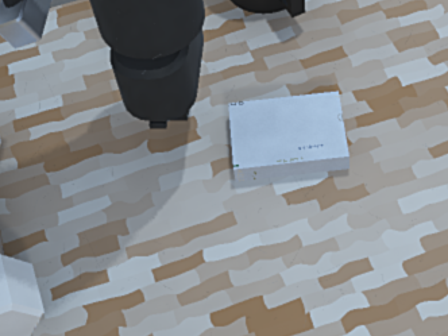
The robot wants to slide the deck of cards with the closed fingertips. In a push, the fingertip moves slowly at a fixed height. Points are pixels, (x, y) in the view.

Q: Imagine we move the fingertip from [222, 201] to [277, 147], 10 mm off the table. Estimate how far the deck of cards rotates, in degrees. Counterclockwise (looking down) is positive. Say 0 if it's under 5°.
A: -8
